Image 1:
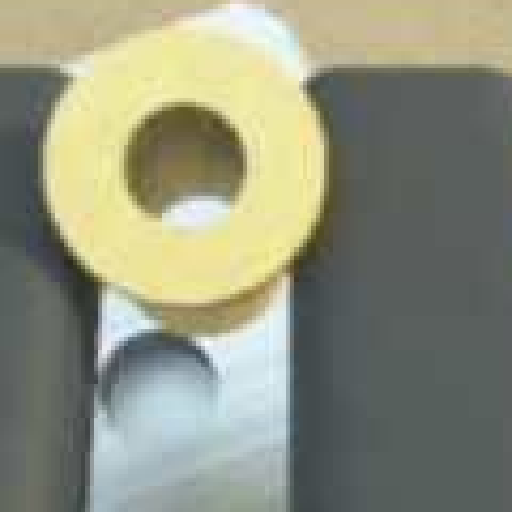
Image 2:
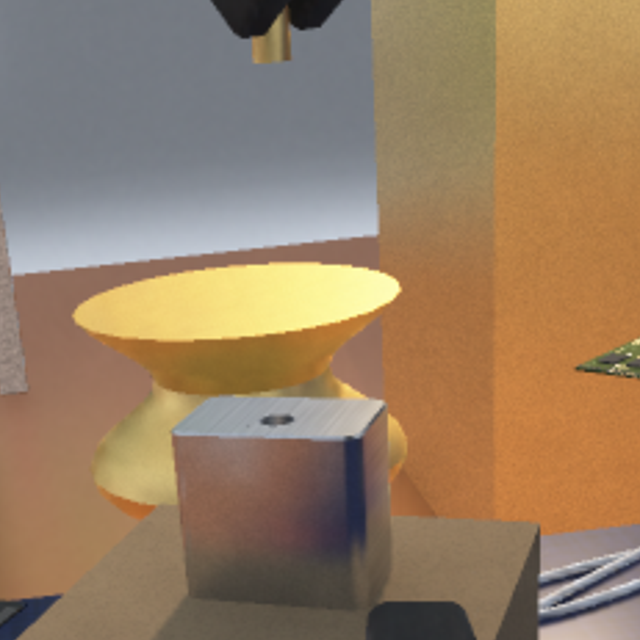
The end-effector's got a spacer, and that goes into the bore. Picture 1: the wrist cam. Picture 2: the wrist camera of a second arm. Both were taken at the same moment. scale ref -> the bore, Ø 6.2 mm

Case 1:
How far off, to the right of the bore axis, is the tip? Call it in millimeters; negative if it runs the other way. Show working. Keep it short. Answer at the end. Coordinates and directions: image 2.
Tip at (272, 61), bore at (277, 420)
Gap along the axis ≈ 57.1 mm
Pushed straight in, it lands at (295, 414)
Its miss has a component of 18.3 px right
Scale that way ≈ 5.79 px/mm
Offset = 18.3 / 5.79 = 3.2 mm
Answer: +3.2

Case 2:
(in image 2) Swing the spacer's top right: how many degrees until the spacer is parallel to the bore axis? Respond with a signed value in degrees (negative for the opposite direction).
0

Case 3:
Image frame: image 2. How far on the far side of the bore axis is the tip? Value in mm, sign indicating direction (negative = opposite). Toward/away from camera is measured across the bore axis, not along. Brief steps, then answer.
Tip at (272, 61), bore at (277, 420)
Gap along the axis ≈ 57.1 mm
Pushed straight in, it lands at (295, 414)
Its miss has a component of 4.2 px to the far side
Scale that way ≈ 1.72 px/mm
Offset = 4.2 / 1.72 = 2.4 mm
Answer: +2.4
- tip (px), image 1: (202, 250)
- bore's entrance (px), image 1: (157, 388)
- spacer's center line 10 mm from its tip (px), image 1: (193, 206)
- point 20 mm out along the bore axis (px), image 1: (139, 345)
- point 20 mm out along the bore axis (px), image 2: (268, 304)
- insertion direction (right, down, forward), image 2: [0.09, 0.90, 0.43]
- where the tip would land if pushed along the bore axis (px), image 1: (234, 404)
